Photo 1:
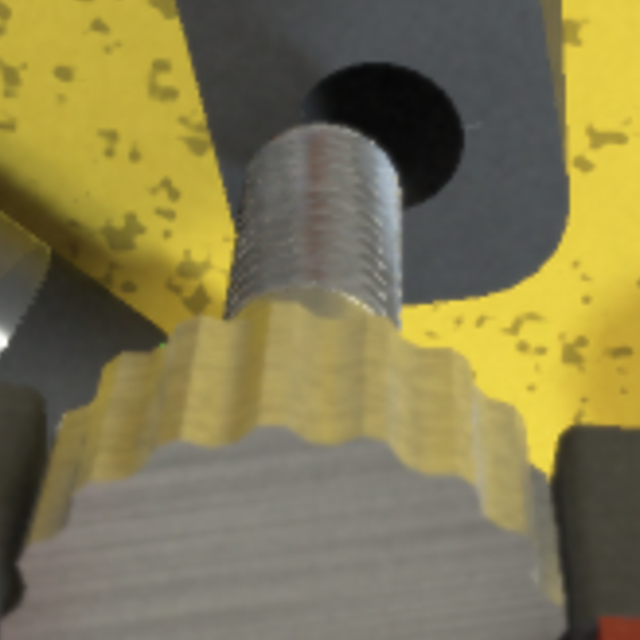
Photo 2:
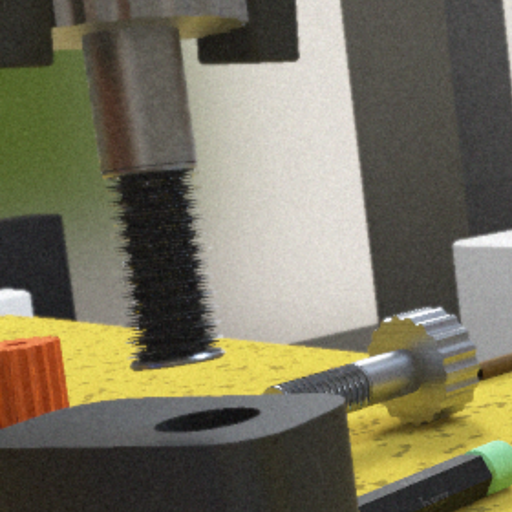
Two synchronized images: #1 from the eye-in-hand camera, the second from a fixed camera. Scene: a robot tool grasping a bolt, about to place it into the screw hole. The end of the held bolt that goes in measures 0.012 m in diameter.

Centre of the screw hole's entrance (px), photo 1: [379, 138]
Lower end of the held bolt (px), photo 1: [321, 192]
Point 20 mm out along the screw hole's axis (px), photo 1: [361, 277]
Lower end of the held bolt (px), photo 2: [178, 363]
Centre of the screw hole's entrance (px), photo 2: [208, 419]
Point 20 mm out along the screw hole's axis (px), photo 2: [187, 267]
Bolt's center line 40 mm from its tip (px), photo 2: [132, 49]
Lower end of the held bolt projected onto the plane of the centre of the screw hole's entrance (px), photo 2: [186, 427]
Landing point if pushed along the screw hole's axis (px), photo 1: [330, 138]
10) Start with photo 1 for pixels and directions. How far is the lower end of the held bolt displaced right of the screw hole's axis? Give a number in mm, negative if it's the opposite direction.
-3.7
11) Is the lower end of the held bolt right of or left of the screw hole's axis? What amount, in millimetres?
Left, 3.7 mm
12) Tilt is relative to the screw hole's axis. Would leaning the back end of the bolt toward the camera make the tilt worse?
Yes
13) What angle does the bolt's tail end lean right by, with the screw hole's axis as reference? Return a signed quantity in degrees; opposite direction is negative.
2
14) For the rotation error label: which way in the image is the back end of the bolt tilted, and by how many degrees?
Right, 2°
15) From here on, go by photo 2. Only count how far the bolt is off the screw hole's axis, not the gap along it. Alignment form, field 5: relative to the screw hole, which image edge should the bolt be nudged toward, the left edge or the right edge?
Right edge
